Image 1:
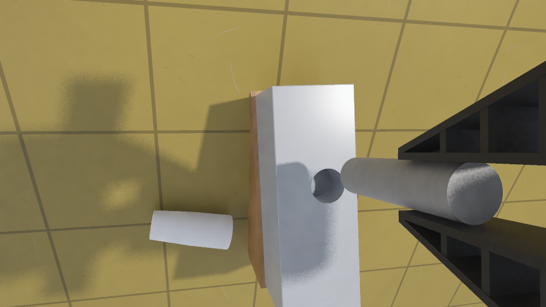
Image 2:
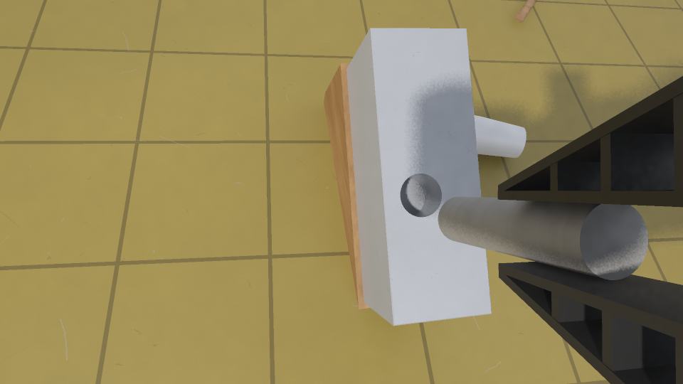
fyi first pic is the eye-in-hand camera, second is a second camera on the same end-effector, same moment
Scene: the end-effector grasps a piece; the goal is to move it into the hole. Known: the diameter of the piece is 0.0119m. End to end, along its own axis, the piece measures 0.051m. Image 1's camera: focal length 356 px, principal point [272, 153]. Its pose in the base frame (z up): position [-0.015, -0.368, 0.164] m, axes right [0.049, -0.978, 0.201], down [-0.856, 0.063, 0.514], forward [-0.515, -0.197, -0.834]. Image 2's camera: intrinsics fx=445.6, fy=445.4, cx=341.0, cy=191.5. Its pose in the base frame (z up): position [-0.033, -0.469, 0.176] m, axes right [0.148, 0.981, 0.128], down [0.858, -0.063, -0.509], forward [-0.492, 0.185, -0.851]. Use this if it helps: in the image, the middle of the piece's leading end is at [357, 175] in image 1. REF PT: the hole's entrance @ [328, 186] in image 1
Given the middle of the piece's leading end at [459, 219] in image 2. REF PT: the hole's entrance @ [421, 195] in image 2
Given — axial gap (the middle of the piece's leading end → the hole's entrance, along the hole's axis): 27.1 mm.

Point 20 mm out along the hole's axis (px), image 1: [348, 194]
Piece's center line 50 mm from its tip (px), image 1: [469, 192]
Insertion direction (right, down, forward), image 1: [-0.20, -0.07, 0.98]
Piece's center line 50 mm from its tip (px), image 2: [606, 239]
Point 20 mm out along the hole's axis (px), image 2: [446, 191]
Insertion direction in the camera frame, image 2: [-0.18, 0.06, 0.98]
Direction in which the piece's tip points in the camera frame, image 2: [-0.19, 0.00, 0.98]
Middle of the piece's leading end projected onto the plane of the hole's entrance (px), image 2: [422, 219]
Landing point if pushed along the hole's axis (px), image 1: [328, 166]

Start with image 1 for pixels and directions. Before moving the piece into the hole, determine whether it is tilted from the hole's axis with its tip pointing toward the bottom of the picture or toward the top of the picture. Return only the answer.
Down

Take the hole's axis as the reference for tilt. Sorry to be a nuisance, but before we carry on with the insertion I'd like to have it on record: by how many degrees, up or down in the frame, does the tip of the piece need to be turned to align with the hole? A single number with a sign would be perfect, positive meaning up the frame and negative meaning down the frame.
+3°

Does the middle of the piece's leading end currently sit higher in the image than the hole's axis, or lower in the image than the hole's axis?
Higher

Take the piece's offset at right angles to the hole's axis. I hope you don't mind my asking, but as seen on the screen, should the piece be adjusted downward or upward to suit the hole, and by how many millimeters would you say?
Downward, 7.2 mm

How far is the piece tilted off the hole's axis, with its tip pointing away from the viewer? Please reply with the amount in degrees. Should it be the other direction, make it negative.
+2

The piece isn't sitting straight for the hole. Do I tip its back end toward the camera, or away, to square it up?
Away

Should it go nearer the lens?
No

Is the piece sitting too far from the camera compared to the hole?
No

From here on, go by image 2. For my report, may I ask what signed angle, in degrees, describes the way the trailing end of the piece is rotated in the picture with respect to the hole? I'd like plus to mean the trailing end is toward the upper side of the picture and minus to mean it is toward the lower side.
-4°
